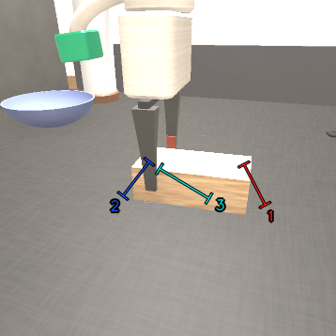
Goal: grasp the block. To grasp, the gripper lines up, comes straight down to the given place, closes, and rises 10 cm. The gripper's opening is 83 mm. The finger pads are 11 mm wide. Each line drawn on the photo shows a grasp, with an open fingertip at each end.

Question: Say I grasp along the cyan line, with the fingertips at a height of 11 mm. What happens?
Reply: A finger hits the block on the way in.
